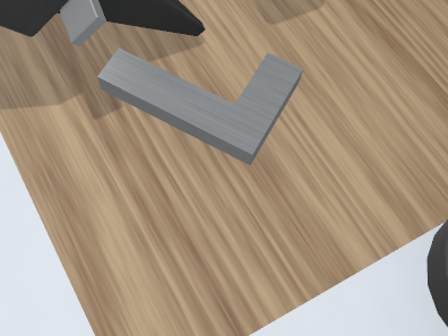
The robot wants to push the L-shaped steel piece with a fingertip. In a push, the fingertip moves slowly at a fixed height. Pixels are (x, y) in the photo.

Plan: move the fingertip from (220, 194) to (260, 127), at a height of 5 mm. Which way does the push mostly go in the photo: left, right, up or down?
up

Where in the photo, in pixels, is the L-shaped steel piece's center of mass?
(207, 101)

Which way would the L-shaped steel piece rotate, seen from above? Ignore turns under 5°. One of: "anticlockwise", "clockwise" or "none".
anticlockwise
